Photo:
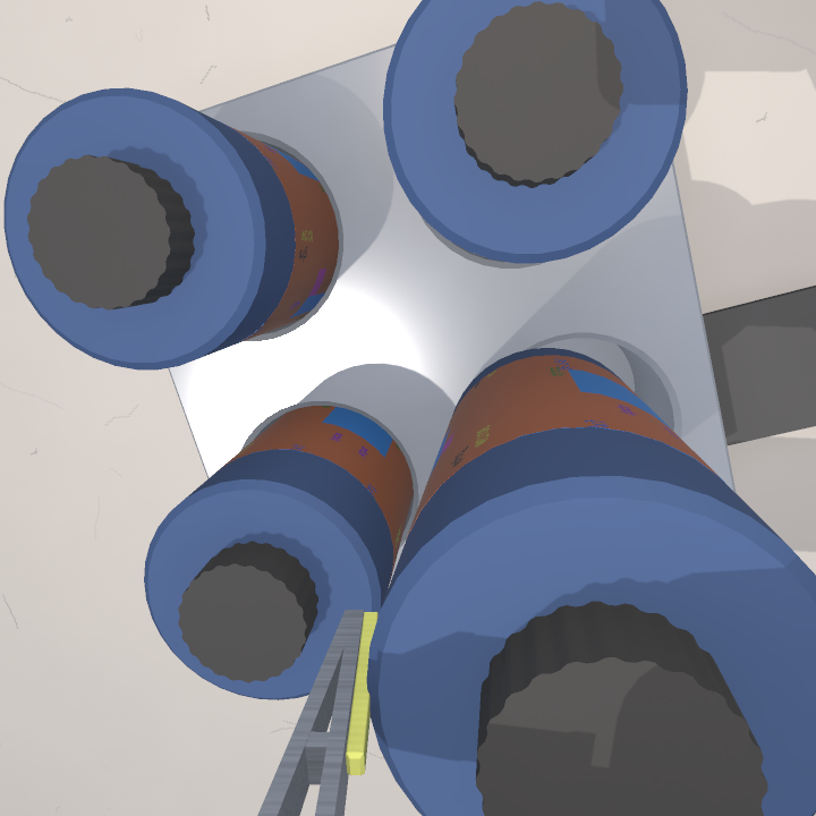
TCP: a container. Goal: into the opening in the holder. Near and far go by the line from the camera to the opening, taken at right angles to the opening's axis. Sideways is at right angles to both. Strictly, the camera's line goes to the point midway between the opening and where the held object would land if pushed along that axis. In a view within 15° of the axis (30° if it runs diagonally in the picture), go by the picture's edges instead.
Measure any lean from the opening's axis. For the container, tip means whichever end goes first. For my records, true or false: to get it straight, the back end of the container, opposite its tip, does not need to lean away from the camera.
False
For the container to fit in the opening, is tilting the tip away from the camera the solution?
No
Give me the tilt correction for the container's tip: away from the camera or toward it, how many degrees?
Toward the camera, 2°
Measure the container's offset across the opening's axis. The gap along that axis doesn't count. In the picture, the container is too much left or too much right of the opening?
Too much left
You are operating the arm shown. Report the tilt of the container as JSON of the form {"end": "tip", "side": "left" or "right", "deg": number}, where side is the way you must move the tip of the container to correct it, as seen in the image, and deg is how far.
{"end": "tip", "side": "left", "deg": 2}
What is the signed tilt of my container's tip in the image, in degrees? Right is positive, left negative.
2°
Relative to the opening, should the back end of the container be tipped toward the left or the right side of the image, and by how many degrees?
Toward the right side, 2 degrees
